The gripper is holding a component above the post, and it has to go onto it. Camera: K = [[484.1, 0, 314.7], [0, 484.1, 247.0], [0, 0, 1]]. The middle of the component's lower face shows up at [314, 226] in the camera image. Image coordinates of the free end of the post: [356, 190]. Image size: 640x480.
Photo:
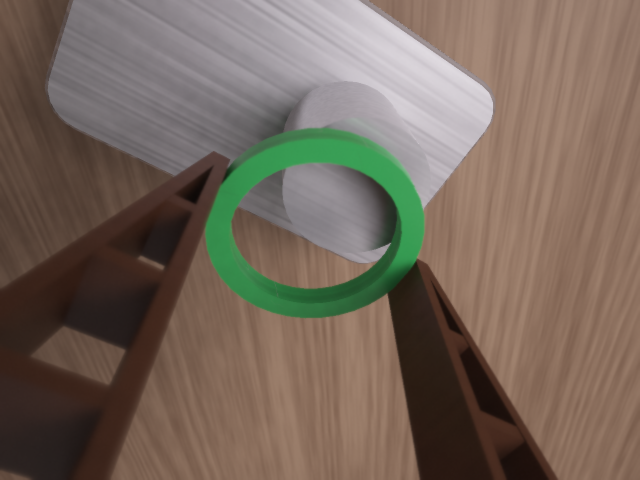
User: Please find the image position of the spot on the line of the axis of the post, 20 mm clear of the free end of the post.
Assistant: [375, 253]

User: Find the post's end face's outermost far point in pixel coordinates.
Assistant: [367, 251]

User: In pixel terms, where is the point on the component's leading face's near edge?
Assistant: [291, 129]

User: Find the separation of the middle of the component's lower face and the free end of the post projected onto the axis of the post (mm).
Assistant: 2 mm

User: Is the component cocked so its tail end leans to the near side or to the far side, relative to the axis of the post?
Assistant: far side

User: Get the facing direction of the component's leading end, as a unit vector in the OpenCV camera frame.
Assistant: [-0.06, -0.60, 0.80]

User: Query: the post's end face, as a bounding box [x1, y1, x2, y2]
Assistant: [282, 118, 430, 252]

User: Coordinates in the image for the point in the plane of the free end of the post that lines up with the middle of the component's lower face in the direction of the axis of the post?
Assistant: [314, 222]

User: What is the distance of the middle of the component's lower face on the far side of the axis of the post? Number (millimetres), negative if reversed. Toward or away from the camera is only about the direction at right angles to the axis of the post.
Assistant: 4
